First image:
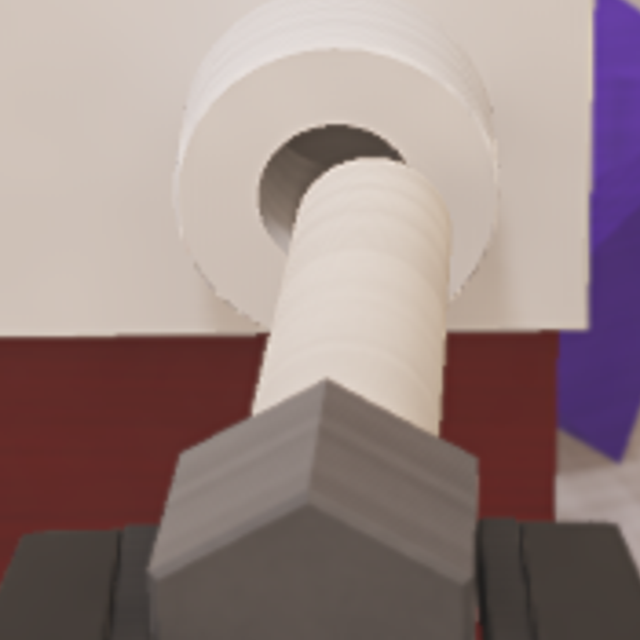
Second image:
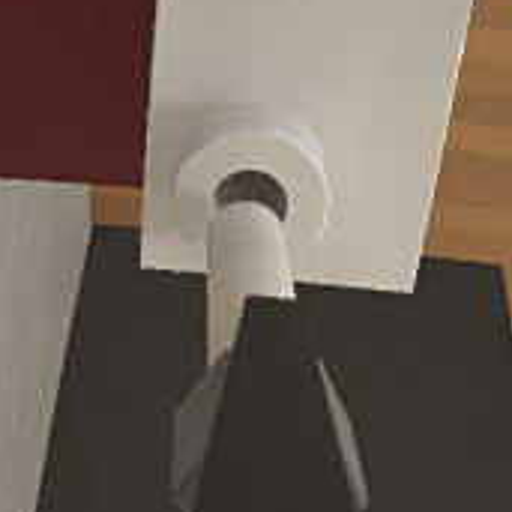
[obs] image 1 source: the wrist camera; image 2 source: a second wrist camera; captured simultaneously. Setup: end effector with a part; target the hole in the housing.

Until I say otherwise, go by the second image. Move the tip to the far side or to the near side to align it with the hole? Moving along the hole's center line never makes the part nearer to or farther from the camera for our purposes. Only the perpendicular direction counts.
Near side

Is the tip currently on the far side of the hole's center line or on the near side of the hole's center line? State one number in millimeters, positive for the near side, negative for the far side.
-2.8

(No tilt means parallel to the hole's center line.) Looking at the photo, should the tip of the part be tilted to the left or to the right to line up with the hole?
To the right.

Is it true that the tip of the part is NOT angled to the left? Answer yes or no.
no

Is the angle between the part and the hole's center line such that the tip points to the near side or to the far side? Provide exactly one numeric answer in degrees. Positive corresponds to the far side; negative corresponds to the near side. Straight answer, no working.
3

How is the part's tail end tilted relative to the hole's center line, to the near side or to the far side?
Near side

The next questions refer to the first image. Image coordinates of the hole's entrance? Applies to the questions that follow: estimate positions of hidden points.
(336, 198)

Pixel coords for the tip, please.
(373, 232)

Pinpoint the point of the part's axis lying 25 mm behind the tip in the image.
(354, 360)

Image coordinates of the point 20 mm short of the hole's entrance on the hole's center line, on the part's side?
(334, 305)

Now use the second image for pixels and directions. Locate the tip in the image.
(244, 236)

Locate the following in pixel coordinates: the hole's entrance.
(249, 204)

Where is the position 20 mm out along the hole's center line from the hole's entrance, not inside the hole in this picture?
(247, 262)

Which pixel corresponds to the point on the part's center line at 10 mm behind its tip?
(247, 263)

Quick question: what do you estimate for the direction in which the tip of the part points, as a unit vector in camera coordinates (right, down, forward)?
[-0.08, -0.56, 0.82]

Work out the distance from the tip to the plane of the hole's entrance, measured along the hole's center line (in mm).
6.0

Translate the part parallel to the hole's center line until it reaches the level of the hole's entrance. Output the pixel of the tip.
(245, 220)

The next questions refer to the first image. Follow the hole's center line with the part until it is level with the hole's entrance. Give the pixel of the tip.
(373, 202)

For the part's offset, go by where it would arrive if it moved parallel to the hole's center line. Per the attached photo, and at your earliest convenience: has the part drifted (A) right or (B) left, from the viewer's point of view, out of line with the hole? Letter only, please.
A

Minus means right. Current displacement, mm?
-2.9 mm
